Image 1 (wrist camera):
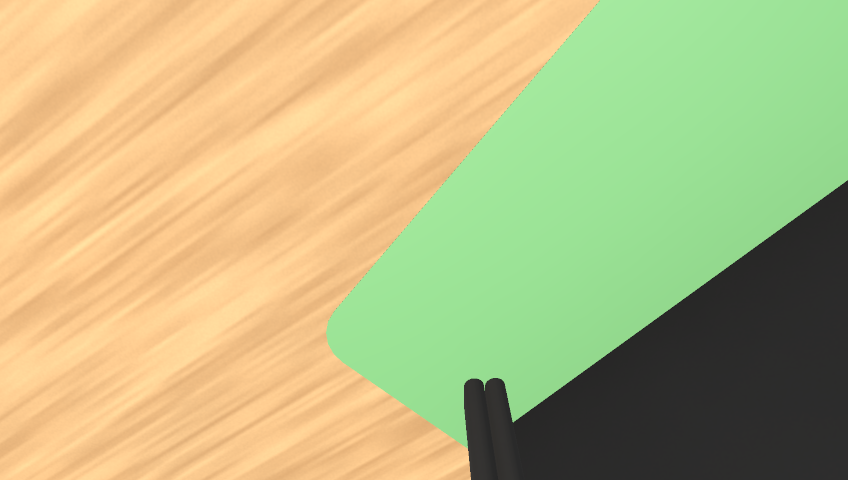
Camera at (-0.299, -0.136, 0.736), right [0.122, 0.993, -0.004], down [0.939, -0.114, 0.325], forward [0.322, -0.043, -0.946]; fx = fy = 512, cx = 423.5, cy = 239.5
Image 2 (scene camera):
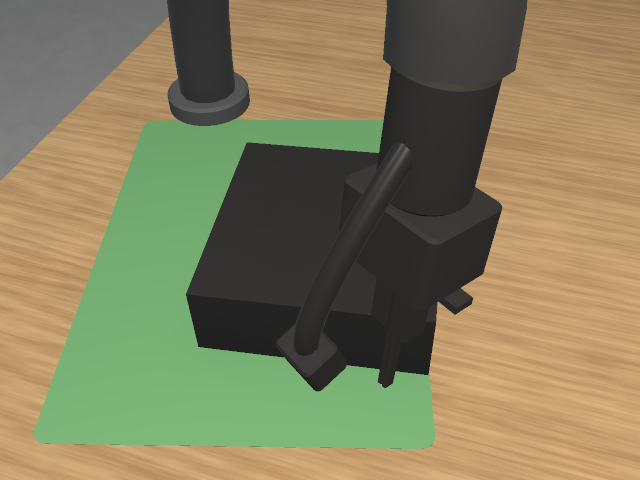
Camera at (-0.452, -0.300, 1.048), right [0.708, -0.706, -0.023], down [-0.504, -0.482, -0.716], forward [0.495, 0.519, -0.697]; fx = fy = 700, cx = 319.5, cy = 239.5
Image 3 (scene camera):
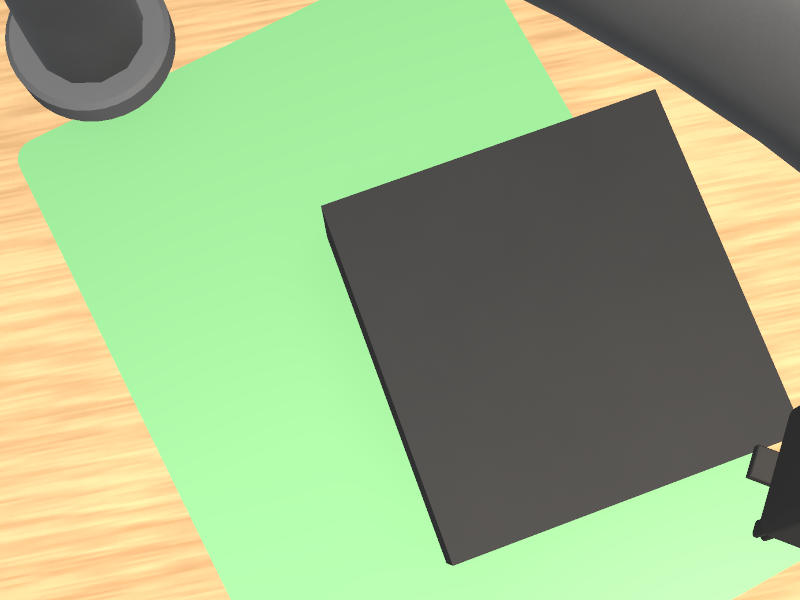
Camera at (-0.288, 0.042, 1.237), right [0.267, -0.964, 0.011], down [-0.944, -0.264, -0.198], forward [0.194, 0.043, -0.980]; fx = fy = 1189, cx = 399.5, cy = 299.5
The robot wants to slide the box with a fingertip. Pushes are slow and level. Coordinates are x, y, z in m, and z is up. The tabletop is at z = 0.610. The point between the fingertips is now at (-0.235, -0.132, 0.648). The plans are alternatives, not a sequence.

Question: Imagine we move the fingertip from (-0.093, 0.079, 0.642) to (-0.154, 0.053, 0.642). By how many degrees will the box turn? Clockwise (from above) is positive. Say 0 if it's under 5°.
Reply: -15

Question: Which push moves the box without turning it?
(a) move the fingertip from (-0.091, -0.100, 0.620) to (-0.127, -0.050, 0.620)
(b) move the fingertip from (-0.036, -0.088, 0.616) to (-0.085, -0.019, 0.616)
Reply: (a)

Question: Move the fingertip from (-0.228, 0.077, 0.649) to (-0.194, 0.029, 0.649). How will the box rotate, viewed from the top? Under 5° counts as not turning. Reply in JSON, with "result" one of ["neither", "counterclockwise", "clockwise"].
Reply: {"result": "neither"}

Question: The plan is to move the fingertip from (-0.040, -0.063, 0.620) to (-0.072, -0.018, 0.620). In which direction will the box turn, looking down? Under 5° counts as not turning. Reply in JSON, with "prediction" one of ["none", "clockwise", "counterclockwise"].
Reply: {"prediction": "counterclockwise"}

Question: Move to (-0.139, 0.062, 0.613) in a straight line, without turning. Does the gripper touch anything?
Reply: Yes.

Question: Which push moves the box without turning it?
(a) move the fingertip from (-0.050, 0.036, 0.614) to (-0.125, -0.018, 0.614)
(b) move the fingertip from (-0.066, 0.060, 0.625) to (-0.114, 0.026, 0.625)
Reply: (b)

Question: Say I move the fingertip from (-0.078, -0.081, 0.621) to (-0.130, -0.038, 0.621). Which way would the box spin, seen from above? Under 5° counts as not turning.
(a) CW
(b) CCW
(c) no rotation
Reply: c

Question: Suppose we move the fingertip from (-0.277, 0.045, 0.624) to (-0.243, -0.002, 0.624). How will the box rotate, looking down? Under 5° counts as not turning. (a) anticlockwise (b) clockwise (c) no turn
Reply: a

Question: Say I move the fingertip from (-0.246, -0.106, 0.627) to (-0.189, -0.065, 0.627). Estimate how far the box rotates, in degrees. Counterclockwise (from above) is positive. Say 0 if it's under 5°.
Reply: 10

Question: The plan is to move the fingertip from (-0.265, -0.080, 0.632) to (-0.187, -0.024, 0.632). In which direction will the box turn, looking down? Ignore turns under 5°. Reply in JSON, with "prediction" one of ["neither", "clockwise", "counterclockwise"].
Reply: {"prediction": "neither"}

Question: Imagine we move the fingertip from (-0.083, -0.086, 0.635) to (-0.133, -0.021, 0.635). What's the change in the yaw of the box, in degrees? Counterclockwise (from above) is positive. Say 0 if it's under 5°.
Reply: 10

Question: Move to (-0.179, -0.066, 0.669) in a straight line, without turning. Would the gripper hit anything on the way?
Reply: Yes.
